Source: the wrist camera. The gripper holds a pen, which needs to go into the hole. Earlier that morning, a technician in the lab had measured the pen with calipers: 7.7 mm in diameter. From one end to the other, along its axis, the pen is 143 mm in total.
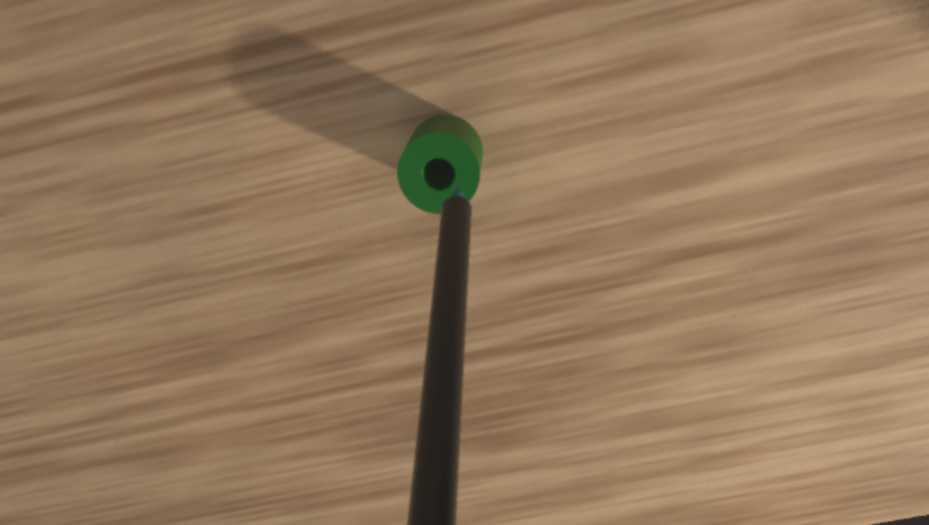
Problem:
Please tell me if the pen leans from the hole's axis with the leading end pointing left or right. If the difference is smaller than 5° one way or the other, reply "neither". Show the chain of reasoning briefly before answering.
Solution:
Leading end at (458, 188)
50 mm back along its center line: (449, 302)
If it were straight, that would be at (444, 251)
The difference has a component of 3.4 px right
At about 4.75 px/mm, that's 3.4 / 4.75 = 0.7 mm
Its tail end leans asin(0.7 / 50) = 1° that way, so its leading end points left
So: neither
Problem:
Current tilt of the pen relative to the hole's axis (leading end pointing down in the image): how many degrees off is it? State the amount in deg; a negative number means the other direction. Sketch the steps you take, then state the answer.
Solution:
Leading end at (458, 188)
50 mm back along its center line: (449, 302)
If it were straight, that would be at (444, 251)
The difference has a component of 53.8 px down in the image
At about 4.44 px/mm, that's 53.8 / 4.44 = 12.1 mm
Its tail end leans asin(12.1 / 50) = 14° that way, so its leading end points up in the image
So: -14
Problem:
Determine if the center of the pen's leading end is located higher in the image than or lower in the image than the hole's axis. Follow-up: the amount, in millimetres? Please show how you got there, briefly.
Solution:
Leading end at (458, 188), hole at (438, 174)
Gap along the axis ≈ 20.6 mm
Pushed straight in, it lands at (462, 170)
Its miss has a component of 4.4 px up in the image
Scale that way ≈ 3.42 px/mm
Offset = 4.4 / 3.42 = 1.3 mm
So: Higher, 1.3 mm
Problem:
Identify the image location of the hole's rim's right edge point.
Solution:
(454, 174)
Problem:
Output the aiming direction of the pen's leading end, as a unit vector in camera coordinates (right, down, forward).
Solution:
[0.02, -0.57, 0.82]
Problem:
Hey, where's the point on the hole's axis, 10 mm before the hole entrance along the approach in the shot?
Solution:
(435, 183)
